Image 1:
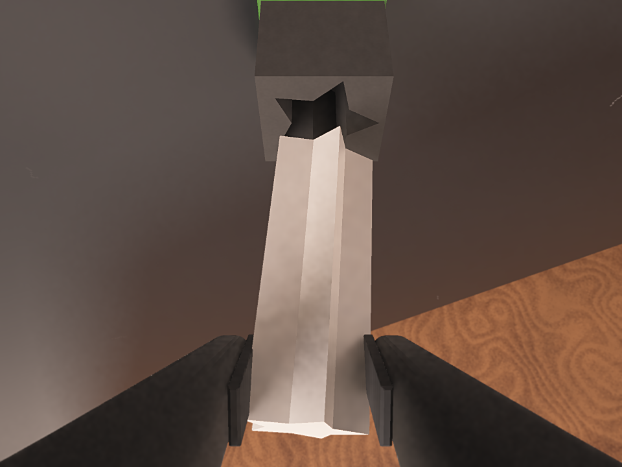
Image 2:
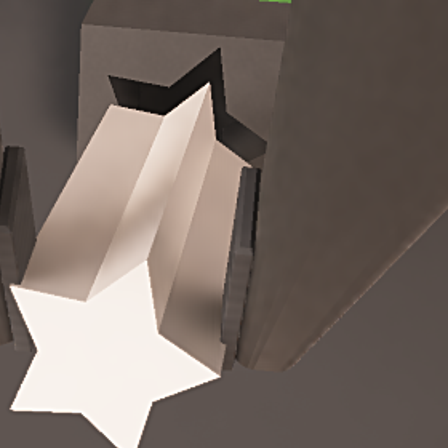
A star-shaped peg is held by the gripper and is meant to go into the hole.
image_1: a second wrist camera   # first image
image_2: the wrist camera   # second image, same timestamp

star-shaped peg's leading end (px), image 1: (322, 157)
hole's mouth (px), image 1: (322, 123)
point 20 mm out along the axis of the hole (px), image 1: (323, 186)
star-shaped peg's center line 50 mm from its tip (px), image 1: (306, 363)
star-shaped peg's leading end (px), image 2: (175, 163)
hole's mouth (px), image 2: (181, 140)
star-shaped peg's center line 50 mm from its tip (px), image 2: (121, 312)
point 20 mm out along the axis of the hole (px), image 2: (174, 182)
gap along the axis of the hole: 11 mm
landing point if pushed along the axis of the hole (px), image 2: (179, 140)
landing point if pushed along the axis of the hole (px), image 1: (321, 123)

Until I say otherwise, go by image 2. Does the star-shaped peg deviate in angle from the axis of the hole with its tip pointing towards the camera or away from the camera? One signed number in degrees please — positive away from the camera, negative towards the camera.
-2

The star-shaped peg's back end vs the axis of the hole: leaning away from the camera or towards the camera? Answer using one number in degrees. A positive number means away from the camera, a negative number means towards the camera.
2

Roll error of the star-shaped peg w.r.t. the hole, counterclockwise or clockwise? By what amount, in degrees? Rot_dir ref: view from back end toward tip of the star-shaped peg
0 degrees
